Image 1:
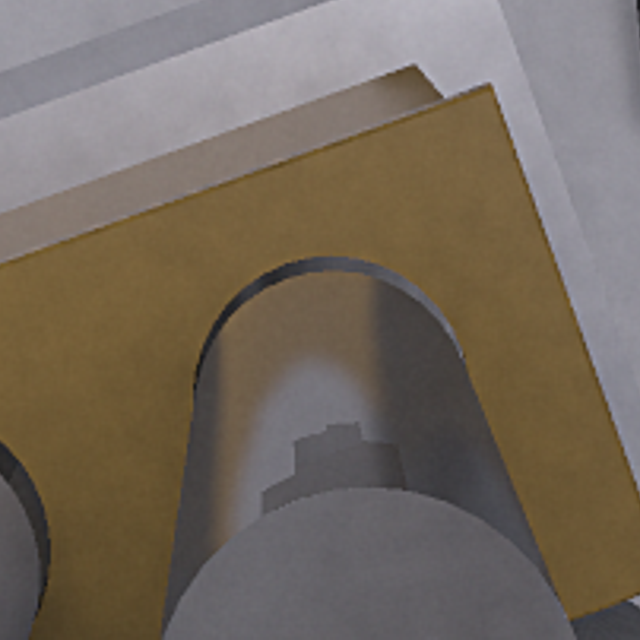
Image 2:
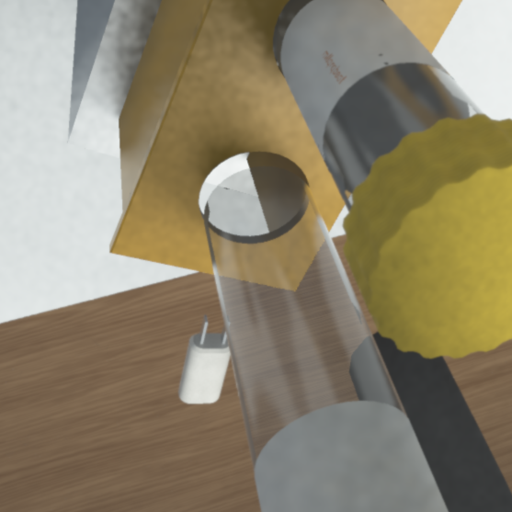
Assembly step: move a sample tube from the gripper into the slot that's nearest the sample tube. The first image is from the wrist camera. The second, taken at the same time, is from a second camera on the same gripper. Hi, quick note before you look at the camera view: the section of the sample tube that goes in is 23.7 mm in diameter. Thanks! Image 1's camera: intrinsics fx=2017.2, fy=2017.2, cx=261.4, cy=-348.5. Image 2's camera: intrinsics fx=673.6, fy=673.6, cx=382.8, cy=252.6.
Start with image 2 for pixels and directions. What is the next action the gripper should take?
It's lined up and straight, so guide it straight in.
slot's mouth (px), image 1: (331, 398)
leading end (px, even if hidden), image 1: (333, 411)
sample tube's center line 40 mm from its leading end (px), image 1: (352, 571)
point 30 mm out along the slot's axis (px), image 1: (346, 504)
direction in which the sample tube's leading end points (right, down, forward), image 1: [0.00, 0.11, 0.99]
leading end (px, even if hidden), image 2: (259, 211)
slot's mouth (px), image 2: (255, 199)
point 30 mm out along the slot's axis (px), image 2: (283, 289)
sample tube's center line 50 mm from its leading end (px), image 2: (314, 387)
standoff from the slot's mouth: 5 mm
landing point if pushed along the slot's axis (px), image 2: (256, 199)
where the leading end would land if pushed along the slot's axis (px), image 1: (331, 398)
